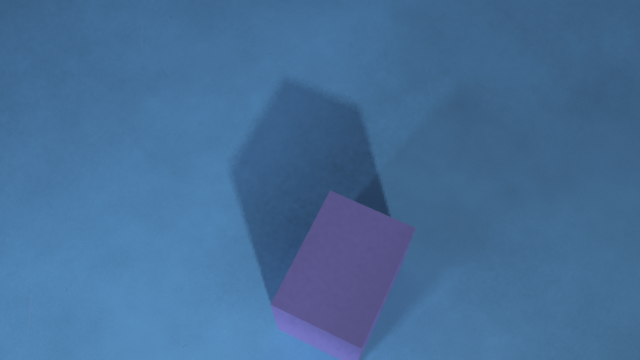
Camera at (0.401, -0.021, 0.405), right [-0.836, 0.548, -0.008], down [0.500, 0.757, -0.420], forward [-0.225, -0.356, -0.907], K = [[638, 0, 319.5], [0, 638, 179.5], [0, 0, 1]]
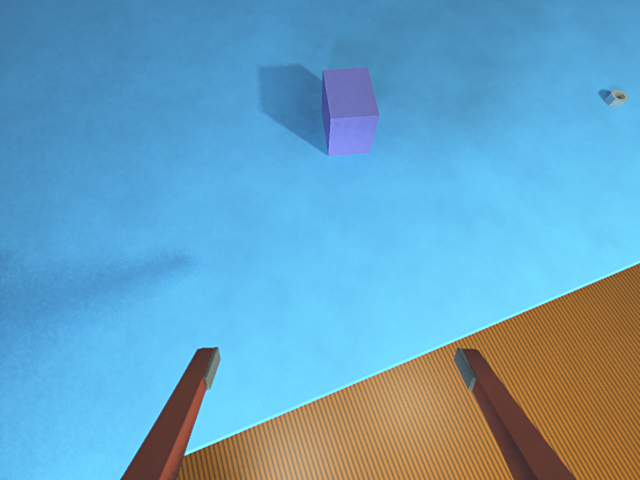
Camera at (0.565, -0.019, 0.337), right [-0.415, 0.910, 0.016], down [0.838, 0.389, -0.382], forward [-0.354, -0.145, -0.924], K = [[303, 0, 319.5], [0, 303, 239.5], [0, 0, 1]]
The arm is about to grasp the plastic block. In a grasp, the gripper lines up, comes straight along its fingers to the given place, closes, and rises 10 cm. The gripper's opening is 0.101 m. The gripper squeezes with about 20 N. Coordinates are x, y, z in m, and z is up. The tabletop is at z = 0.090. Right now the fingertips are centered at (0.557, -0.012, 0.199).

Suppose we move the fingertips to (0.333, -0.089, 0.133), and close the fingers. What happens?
It's held firmly, and lifts cleanly.
